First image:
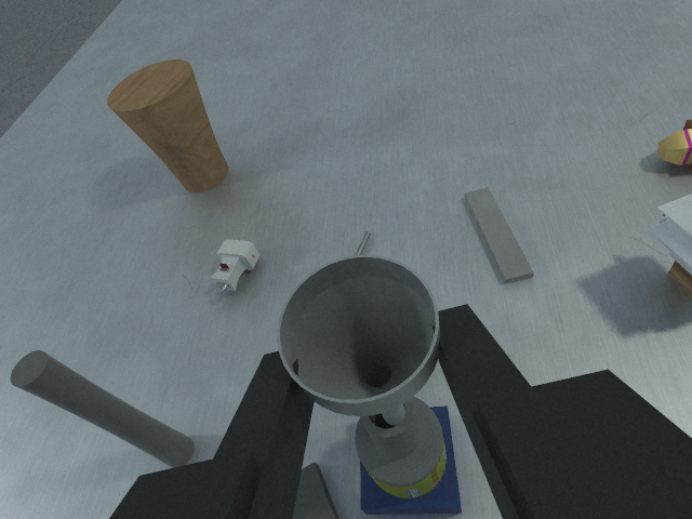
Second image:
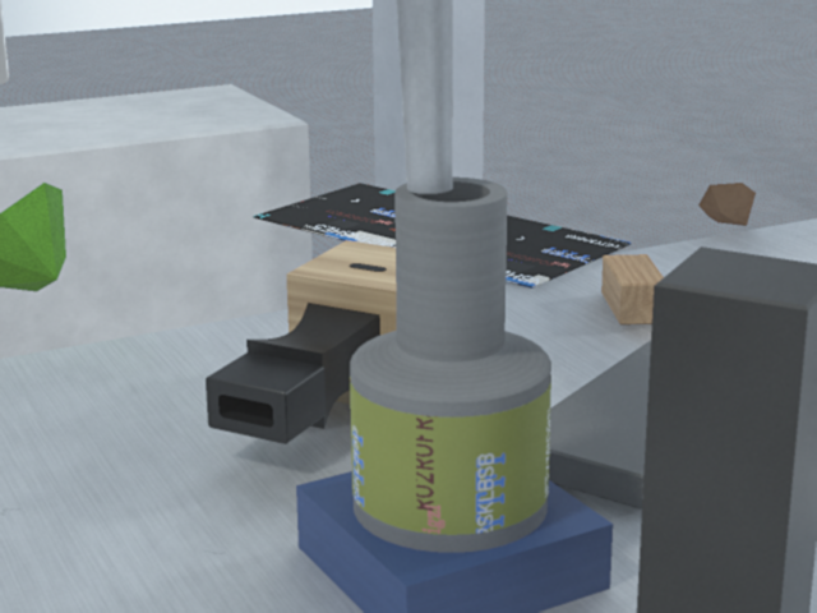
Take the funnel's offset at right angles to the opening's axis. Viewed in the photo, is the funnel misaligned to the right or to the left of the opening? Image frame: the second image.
Left
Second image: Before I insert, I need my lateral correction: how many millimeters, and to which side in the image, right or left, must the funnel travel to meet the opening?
4.2 mm, right
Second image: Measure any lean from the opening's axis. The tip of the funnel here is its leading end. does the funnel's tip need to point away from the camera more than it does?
yes
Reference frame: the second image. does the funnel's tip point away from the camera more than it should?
no
